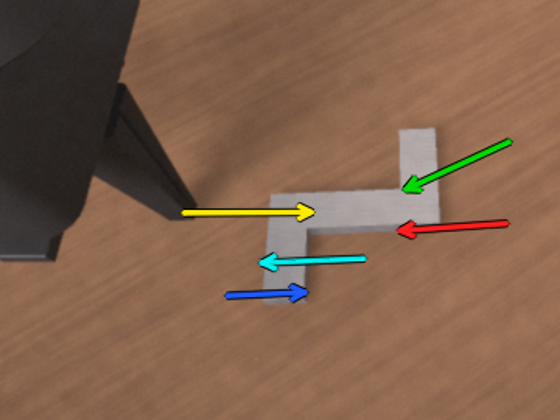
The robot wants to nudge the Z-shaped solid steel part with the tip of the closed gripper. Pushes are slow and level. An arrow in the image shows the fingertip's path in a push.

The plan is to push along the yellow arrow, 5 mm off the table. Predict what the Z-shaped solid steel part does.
It slides along with almost no turn.
